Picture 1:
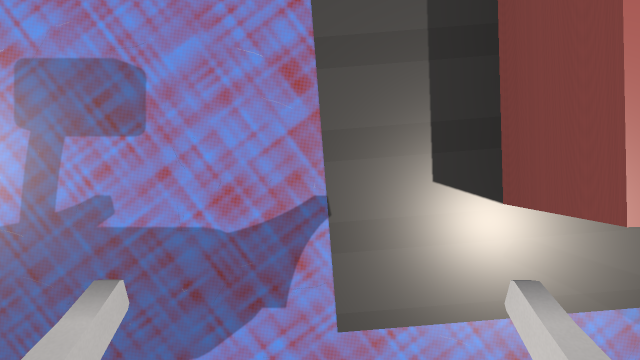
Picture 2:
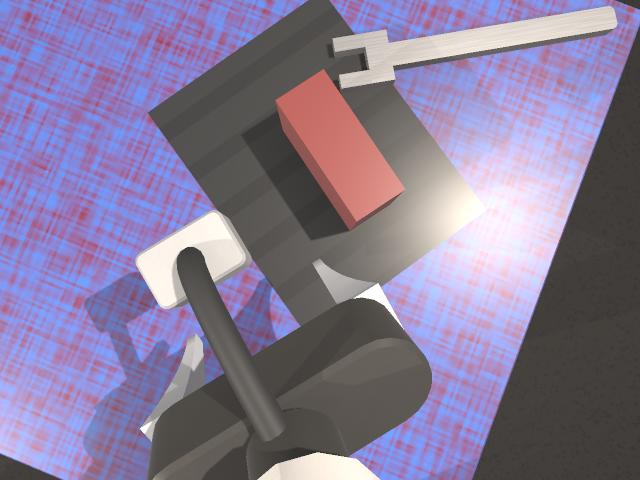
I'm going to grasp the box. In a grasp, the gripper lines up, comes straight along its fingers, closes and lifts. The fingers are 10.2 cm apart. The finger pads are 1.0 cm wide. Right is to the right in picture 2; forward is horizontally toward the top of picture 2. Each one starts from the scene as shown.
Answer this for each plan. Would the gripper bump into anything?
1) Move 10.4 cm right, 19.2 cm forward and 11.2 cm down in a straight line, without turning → Yes.
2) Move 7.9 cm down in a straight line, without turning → No.
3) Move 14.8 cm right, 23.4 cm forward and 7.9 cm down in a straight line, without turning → Yes.
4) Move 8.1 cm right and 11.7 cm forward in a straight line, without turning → No.
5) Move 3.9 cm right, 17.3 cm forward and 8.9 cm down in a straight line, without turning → Yes.
